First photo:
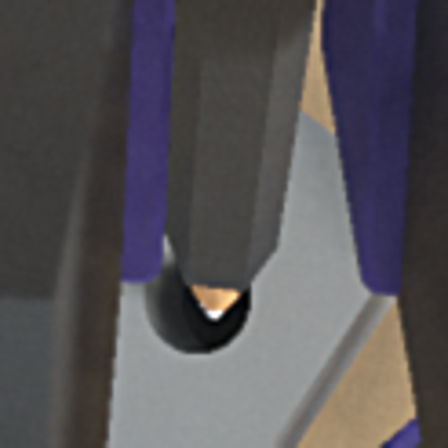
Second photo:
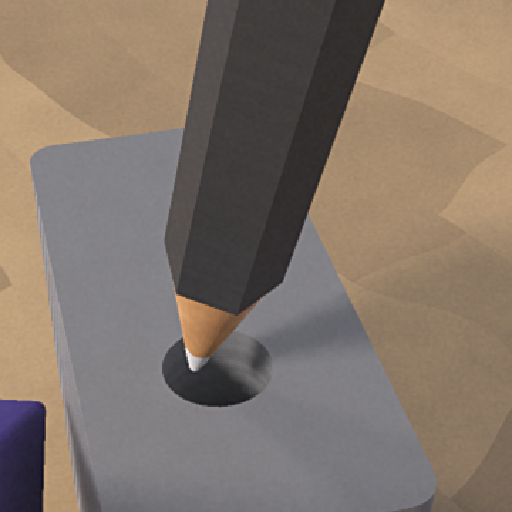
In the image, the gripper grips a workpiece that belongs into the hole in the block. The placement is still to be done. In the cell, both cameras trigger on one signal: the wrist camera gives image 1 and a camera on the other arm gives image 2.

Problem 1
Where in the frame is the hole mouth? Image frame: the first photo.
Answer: (197, 297)
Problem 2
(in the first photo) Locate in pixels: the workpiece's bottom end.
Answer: (213, 312)
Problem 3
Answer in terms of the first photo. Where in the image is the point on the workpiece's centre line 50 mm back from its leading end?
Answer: (234, 107)
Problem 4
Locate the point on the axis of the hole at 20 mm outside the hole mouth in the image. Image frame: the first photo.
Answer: (171, 292)
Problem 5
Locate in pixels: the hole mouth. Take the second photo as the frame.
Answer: (217, 366)
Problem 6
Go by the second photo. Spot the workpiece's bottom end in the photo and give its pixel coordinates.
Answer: (195, 366)
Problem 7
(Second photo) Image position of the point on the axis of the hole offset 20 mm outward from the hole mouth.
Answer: (216, 206)
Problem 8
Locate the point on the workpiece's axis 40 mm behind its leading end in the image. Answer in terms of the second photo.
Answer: (263, 111)
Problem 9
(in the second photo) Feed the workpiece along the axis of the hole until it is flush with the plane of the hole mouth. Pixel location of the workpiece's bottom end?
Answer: (195, 368)
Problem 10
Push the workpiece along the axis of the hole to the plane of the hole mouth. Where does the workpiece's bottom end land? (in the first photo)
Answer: (213, 312)
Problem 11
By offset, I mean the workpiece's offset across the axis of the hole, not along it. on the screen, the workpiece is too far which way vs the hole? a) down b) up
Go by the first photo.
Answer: a
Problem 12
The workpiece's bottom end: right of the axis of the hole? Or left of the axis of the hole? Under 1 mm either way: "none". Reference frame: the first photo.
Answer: right
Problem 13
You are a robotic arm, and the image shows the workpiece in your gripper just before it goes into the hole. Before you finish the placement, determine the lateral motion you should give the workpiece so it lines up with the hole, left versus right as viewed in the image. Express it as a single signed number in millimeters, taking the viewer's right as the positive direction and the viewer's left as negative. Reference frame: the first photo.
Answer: -1.7 mm
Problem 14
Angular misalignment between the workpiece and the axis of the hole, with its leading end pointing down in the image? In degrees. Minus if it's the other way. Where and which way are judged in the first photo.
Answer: 18.2
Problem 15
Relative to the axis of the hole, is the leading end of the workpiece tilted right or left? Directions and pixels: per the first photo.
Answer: left
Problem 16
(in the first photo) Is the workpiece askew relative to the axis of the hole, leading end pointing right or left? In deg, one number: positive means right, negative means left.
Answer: -8.4
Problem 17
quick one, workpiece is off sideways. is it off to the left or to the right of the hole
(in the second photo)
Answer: to the left
